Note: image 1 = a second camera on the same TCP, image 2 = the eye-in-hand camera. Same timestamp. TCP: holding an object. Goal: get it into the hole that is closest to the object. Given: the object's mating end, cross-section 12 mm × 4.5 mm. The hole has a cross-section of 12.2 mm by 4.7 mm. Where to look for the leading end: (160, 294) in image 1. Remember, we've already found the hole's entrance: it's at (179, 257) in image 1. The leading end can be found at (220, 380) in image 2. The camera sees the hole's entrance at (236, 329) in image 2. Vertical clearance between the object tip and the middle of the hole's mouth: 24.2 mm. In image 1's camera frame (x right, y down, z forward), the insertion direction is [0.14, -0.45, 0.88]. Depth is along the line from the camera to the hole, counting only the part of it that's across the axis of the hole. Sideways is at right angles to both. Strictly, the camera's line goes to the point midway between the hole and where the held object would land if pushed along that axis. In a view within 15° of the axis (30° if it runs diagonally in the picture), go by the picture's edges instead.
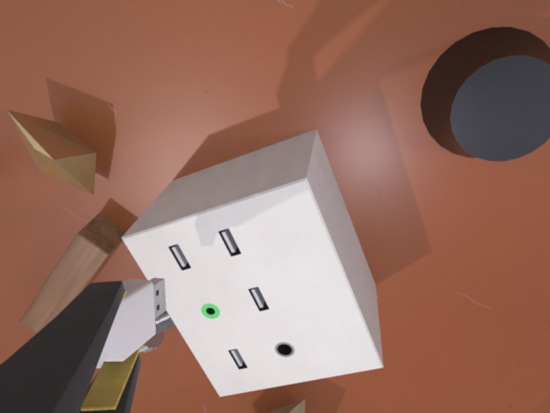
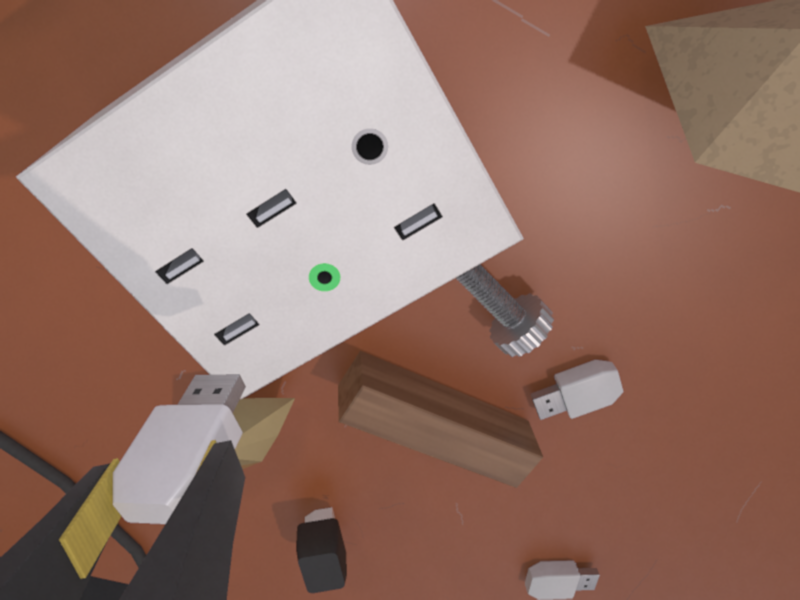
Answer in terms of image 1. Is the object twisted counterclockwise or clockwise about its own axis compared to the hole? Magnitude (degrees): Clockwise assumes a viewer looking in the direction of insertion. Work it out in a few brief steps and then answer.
Across its leading end, its midline runs from (159, 277) to (160, 310)
Matched to the hole, that would run from (154, 278) to (165, 309)
So it's rolled about 19° clockwise
=> Clockwise, 19 degrees
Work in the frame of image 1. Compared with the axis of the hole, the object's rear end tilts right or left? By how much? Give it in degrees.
Left, 14 degrees
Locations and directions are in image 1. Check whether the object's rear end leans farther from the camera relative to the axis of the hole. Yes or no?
No
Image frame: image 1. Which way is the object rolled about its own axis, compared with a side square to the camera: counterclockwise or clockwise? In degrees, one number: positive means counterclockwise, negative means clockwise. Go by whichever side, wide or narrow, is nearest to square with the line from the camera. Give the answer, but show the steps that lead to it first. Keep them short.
Across its leading end, its midline runs from (159, 277) to (160, 310)
Square to the camera, that would run from (150, 280) to (169, 307)
So it's rolled about 35° clockwise
=> -35
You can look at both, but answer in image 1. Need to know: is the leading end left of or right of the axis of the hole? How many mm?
Right, 0.8 mm
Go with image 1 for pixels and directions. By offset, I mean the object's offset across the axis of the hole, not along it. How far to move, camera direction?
1.0 mm away from the camera.
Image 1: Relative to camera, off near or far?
Near
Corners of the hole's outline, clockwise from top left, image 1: (167, 246), (177, 243), (191, 268), (181, 270)
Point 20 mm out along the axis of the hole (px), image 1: (161, 287)
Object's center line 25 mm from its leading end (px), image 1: (118, 322)
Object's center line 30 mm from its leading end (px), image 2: (161, 486)
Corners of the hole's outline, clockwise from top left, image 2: (213, 334), (249, 312), (260, 324), (224, 346)
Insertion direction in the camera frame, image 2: [-0.10, -0.50, 0.86]
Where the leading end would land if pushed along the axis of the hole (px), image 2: (233, 326)
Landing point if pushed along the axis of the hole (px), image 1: (182, 256)
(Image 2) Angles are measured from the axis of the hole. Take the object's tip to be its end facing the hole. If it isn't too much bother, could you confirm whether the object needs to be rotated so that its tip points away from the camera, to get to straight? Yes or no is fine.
Yes
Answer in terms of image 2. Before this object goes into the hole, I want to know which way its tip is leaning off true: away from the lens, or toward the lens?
Toward the lens
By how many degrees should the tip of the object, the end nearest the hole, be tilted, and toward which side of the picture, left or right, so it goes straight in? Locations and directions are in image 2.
12° to the left
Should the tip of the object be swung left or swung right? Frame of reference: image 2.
It should be swung left.
